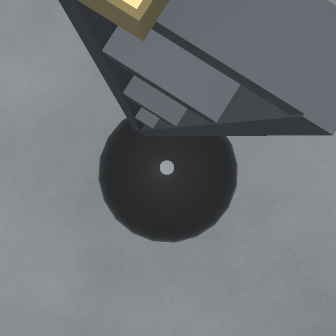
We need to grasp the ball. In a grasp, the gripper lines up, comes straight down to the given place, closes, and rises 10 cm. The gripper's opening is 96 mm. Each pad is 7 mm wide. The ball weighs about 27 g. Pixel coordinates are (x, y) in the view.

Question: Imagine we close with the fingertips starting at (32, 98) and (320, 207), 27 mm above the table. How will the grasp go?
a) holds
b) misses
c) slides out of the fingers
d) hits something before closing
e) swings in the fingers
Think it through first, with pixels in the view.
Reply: Way in: clear.
The fingers overlap it by 17 mm from their tips.
Width at the pads: 41 mm
Once gripped, the pads press on it about 10° from head-on.
Weight: about 27 g
Center of mass: (168, 173), 6 mm horizontally from the middle of where it's gripped
The pads can hold that.
Answer: a
